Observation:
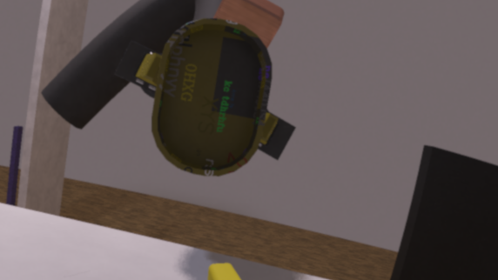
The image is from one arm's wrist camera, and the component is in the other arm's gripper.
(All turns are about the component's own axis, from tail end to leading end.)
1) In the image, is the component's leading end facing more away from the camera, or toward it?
toward
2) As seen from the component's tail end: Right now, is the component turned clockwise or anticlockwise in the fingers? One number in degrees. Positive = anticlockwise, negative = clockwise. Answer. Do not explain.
-18
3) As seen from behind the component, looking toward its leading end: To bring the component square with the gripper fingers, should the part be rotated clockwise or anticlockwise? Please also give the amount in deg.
anticlockwise, 18°
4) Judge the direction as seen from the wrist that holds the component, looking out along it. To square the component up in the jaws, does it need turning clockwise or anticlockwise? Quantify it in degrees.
anticlockwise, 18°
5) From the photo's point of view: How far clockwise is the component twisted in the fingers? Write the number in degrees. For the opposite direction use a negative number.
-18
